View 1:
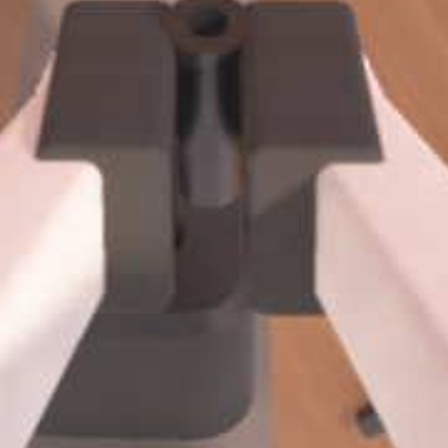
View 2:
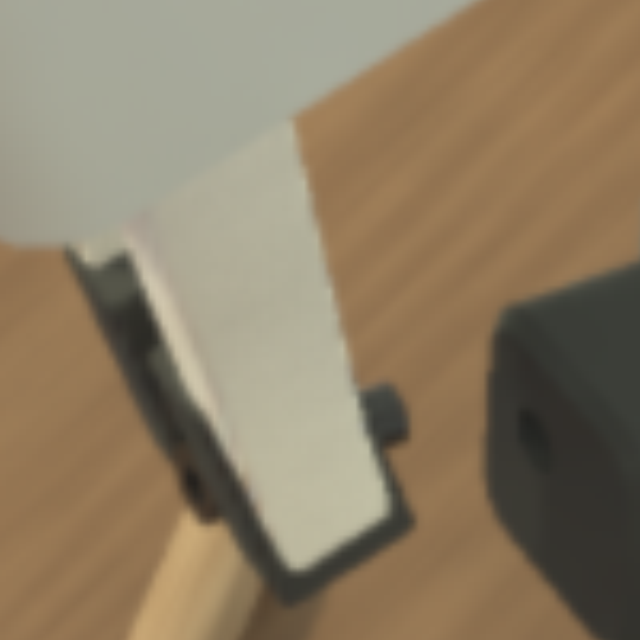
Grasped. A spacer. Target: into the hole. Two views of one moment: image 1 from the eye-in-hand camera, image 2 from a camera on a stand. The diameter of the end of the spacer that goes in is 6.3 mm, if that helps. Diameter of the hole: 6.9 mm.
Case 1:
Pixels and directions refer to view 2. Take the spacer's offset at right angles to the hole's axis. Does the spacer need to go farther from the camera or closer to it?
Closer to the camera, by 1.0 mm.
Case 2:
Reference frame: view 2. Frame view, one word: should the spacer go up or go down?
down
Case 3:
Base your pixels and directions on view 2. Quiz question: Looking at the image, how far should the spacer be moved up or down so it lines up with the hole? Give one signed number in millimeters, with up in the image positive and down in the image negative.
-7.2 mm
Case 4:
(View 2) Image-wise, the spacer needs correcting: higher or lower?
Lower
